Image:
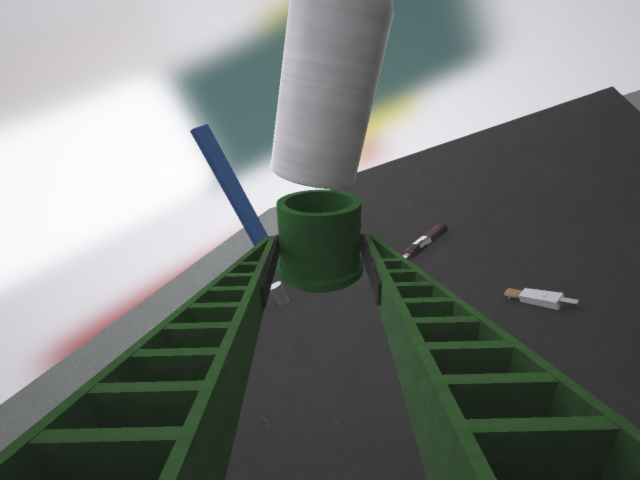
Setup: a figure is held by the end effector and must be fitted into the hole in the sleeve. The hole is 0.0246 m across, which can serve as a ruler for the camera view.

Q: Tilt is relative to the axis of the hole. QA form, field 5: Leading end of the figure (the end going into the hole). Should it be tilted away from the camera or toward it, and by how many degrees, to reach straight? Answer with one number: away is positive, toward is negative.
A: -2°

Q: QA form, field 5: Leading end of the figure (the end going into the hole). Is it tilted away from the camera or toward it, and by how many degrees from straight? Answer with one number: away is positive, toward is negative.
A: 2°

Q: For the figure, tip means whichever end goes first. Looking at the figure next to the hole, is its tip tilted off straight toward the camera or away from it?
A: Its tip is tilted off away from the camera.

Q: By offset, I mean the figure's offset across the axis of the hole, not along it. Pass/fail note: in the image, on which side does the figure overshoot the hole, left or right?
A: Left

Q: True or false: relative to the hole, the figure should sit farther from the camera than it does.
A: True

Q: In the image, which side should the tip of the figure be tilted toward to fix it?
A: Right

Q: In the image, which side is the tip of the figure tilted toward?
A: Left
